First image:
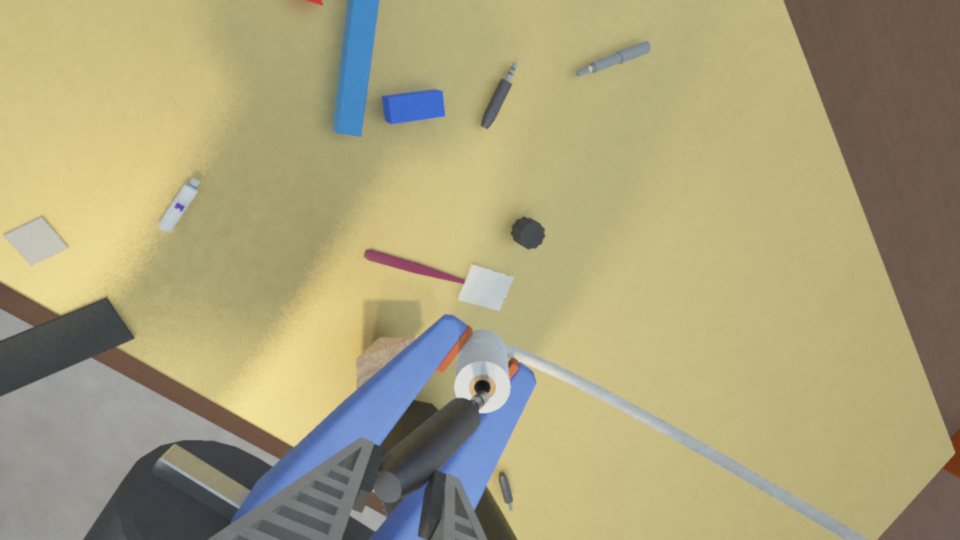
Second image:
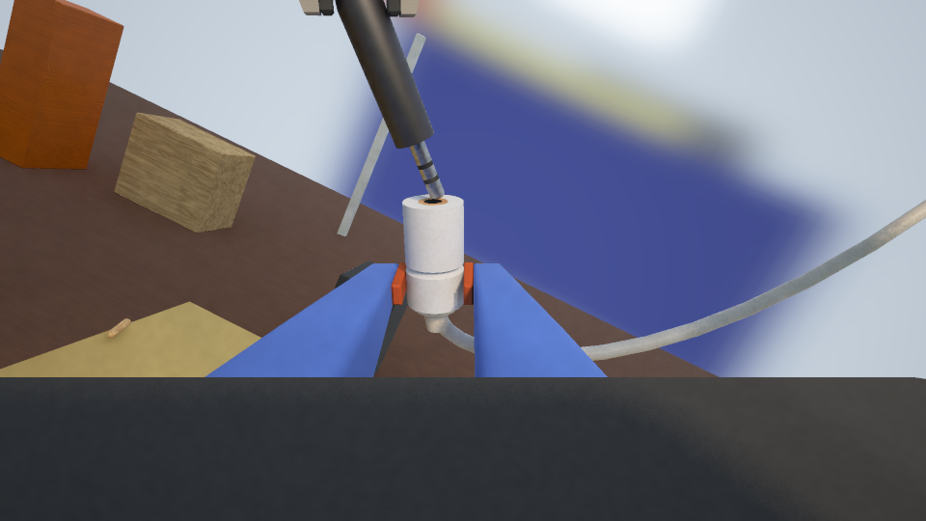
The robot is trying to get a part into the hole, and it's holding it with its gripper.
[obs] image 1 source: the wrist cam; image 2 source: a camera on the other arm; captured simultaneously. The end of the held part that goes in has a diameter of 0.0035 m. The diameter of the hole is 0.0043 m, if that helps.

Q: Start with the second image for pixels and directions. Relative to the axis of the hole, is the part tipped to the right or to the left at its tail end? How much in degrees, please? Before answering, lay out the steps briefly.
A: Tip at (438, 197)
30 mm back along its center line: (384, 64)
If it were straight, that would be at (434, 54)
The difference has a component of 50.2 px to the left
At about 4.95 px/mm, that's 50.2 / 4.95 = 10.1 mm
Its tail end leans asin(10.1 / 30) = 20° that way, so its tip points to the right
So: Left, 20°
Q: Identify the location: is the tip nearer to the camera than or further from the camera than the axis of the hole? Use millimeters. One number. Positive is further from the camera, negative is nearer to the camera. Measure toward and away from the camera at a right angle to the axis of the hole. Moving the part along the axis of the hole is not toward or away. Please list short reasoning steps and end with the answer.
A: The second image: tip at (438, 197), hole at (433, 201)
The first image: tip at (483, 396), hole at (482, 387)
Let g be the gap along the axis, d the offset away from the second image's camera, and s the offset to the right in the second image
s ≈ 1.2 mm
In the second image it looks 1.0 mm out along the axis: 0.97 g + 0.25 d = 1.0
In the first image it looks 2.2 mm out along the axis: 0.41 g - 0.77 d + 0.49 s = 2.2
Solving: g = 1.4 mm, d = -1.4 mm
So: -1.4
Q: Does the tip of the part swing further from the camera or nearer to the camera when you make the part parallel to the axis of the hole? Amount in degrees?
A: Nearer, 7°
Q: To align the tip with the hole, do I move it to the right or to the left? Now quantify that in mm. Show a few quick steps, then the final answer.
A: Tip at (438, 197), hole at (433, 201)
Gap along the axis ≈ 1.4 mm
Pushed straight in, it lands at (438, 202)
Its miss has a component of 5.4 px to the right
Scale that way ≈ 4.34 px/mm
Offset = 5.4 / 4.34 = 1.2 mm
So: Left, 1.2 mm
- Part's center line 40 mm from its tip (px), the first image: (409, 465)
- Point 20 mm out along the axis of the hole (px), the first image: (482, 425)
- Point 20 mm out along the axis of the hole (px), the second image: (430, 111)
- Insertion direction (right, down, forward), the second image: [0.00, 0.93, 0.38]
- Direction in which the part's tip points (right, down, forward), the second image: [0.33, 0.81, 0.48]
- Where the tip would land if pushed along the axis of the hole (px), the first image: (483, 394)
